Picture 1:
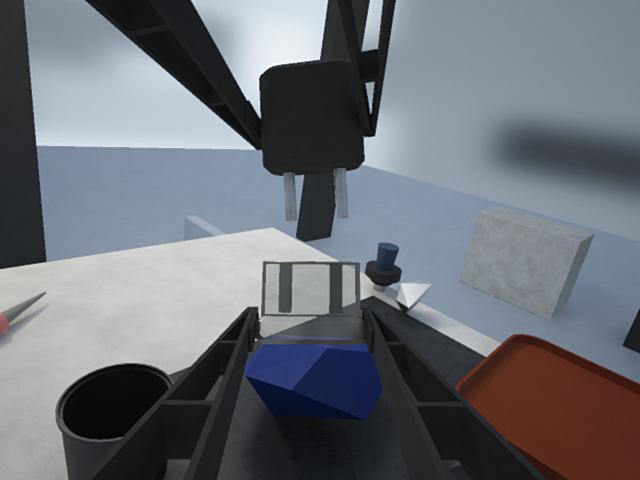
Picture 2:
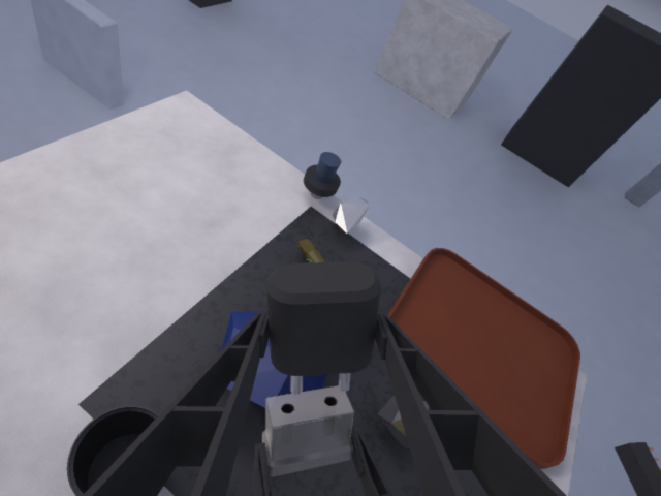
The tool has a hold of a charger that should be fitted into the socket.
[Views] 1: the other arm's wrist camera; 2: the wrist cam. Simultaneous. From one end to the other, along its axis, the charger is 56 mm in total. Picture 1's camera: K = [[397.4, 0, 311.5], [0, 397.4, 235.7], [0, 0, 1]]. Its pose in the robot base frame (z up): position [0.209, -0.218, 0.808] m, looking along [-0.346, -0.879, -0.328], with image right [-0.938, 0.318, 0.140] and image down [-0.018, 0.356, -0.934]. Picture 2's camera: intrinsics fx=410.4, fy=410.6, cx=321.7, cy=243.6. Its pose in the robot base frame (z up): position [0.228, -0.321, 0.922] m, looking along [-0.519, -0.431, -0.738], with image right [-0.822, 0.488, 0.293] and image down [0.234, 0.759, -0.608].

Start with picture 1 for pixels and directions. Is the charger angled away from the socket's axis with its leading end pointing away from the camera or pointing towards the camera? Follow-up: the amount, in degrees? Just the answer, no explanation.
7° away

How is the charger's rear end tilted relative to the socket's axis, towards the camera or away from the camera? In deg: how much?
7° towards

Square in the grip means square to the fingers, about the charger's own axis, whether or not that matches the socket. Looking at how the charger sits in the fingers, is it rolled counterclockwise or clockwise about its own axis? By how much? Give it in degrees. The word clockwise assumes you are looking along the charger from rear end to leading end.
5° counterclockwise

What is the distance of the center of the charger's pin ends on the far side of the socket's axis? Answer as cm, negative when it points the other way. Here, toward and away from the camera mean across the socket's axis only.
-0.72

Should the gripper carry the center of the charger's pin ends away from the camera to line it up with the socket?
yes

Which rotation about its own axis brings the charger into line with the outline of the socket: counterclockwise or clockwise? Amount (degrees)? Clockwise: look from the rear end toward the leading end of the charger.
10° counterclockwise
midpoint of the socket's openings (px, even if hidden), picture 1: [311, 262]
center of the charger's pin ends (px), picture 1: [316, 220]
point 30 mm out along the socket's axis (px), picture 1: [312, 186]
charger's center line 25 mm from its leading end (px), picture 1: [313, 152]
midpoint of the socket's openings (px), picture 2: [309, 404]
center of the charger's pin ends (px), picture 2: [320, 389]
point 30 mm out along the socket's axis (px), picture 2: [313, 348]
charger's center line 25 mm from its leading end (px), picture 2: [321, 344]
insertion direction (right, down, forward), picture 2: [-0.06, 0.91, 0.42]
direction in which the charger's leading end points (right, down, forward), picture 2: [-0.03, 0.85, 0.53]
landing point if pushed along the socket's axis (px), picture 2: [318, 417]
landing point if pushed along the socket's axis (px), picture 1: [316, 261]

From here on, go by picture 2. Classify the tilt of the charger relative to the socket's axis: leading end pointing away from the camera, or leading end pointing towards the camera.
away
